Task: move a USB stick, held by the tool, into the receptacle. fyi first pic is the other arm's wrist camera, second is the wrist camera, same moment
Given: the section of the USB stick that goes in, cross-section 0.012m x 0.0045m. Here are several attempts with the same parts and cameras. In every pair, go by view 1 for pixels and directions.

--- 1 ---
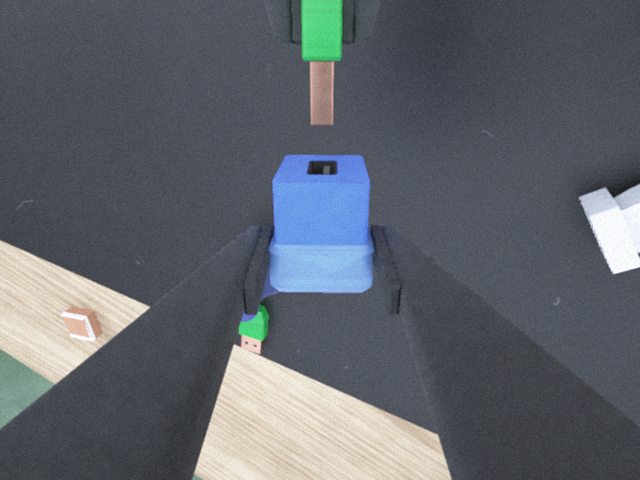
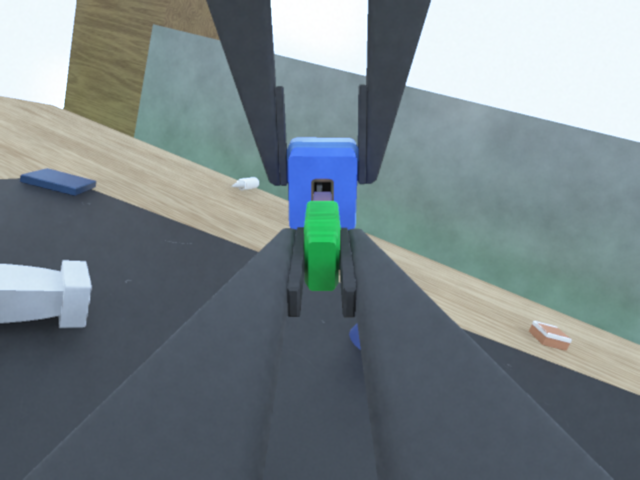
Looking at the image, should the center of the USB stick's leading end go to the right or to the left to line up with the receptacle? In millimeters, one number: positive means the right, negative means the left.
0.0

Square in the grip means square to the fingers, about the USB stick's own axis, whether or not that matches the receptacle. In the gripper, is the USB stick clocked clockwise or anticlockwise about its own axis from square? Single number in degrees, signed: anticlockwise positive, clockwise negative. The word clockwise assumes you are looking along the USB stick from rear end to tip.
0
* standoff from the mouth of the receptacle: 9.7 mm

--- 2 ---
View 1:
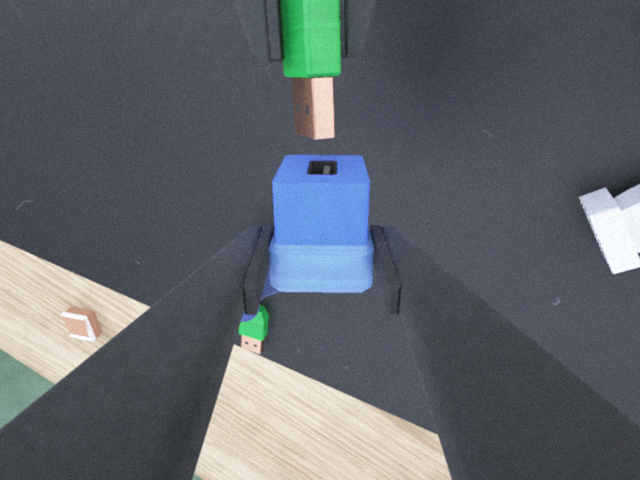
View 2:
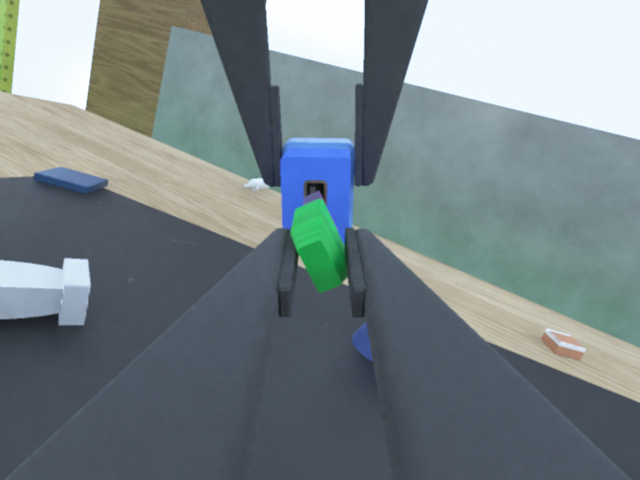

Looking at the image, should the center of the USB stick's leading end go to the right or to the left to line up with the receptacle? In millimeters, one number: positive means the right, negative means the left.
+1.9

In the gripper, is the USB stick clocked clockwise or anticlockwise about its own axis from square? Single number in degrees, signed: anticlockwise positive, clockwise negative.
+25
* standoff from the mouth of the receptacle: 6.8 mm

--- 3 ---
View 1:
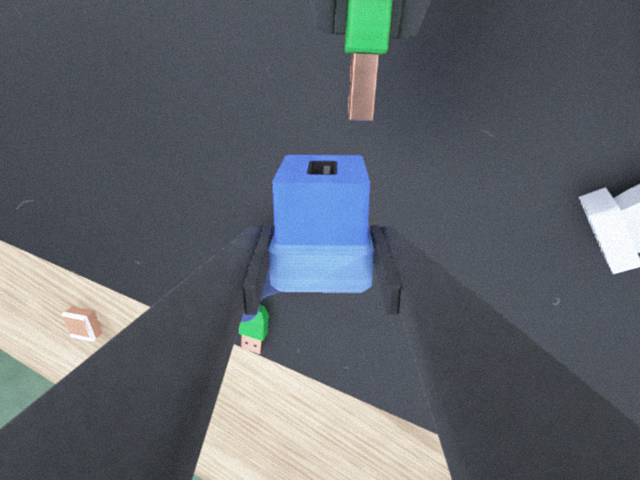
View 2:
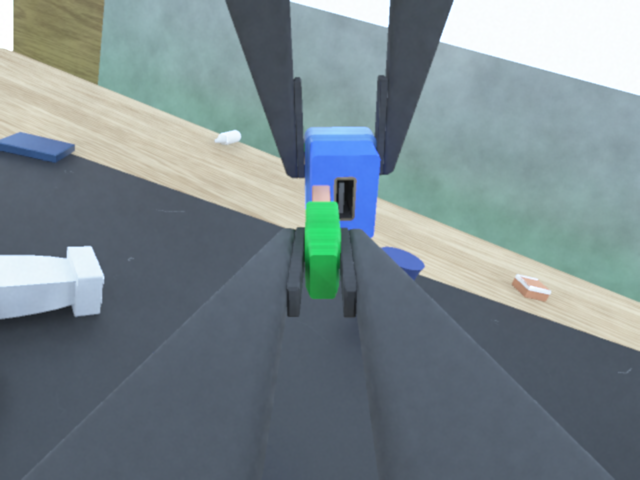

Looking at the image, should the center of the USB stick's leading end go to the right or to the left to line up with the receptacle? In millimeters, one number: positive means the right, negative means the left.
-7.6

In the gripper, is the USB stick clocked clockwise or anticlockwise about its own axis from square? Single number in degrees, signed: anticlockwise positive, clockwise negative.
0
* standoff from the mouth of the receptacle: 11.0 mm

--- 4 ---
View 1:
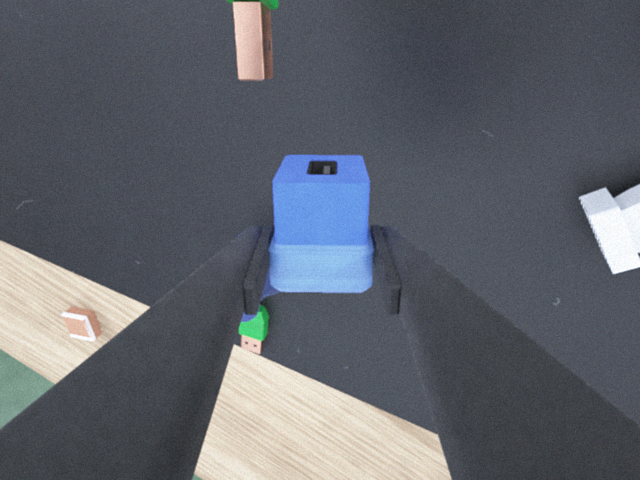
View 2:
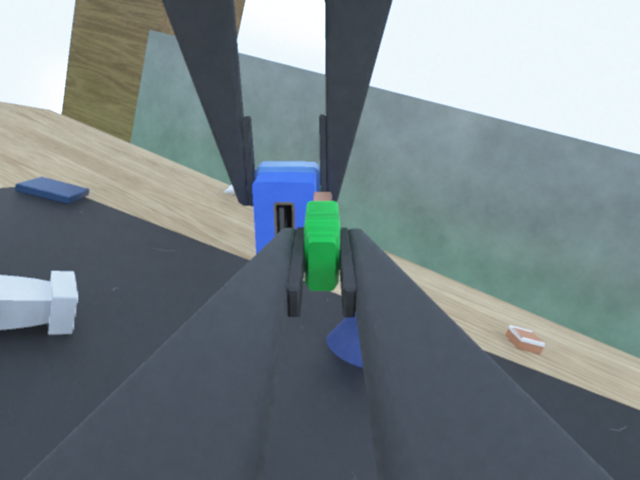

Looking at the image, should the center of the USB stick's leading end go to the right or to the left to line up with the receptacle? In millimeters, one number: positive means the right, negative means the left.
+12.6

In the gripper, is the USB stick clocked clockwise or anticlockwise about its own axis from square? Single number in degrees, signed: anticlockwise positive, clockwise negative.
0
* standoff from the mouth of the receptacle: 18.5 mm

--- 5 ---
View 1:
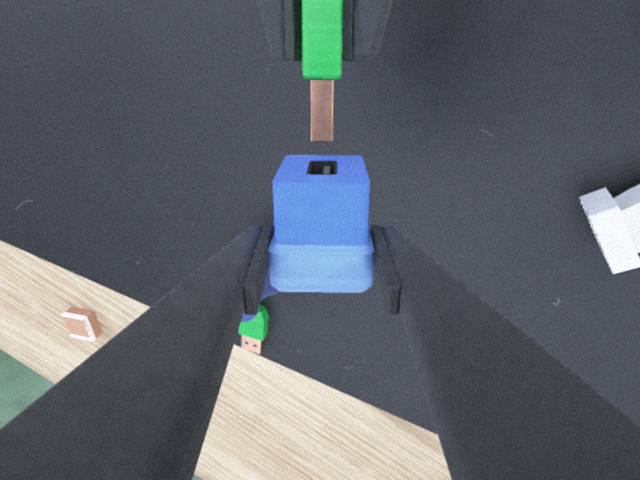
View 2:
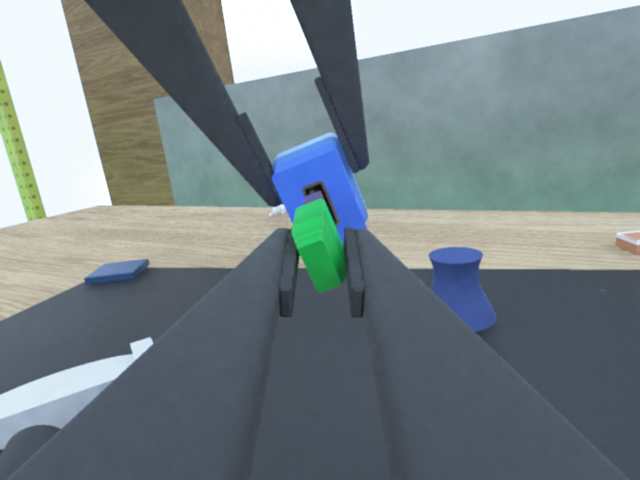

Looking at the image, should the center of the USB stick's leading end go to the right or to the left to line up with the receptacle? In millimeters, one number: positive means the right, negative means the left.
0.0

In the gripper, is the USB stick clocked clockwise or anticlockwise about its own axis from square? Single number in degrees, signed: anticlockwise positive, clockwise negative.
+23
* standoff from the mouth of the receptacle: 6.5 mm

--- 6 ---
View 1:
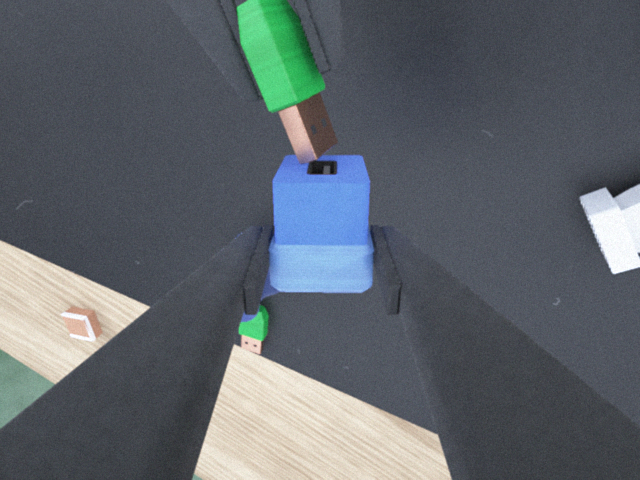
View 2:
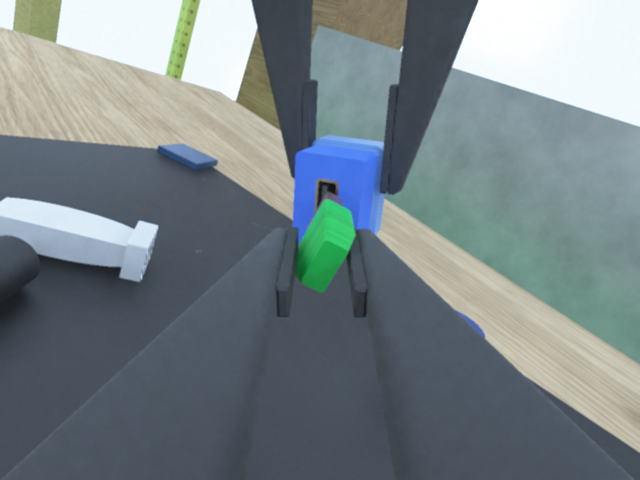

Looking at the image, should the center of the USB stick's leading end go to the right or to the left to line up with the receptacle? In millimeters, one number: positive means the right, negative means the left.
+0.6

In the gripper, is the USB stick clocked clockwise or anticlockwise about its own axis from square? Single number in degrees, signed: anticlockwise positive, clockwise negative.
-28
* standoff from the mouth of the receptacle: 2.7 mm
